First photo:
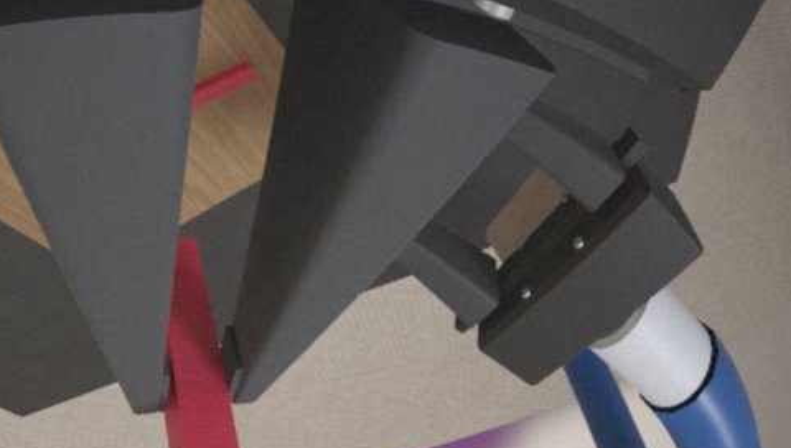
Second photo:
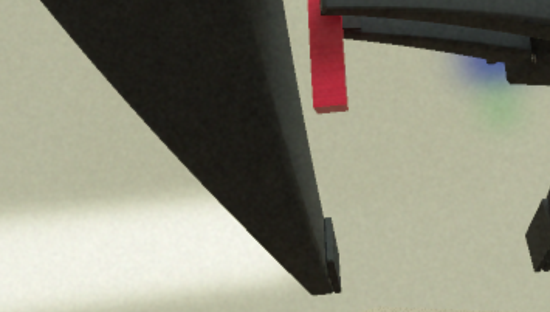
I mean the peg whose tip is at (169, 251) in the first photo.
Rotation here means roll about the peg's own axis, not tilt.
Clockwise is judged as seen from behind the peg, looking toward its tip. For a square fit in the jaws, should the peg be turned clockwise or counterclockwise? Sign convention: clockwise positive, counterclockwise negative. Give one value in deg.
-11.5
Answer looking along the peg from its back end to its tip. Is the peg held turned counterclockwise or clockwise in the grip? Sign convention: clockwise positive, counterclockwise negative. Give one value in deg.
11.5
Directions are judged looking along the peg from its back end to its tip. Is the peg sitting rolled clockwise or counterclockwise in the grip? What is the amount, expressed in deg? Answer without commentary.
11.5° clockwise
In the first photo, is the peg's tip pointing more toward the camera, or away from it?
away
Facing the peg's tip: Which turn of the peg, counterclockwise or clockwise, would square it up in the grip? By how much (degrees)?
11.5° clockwise
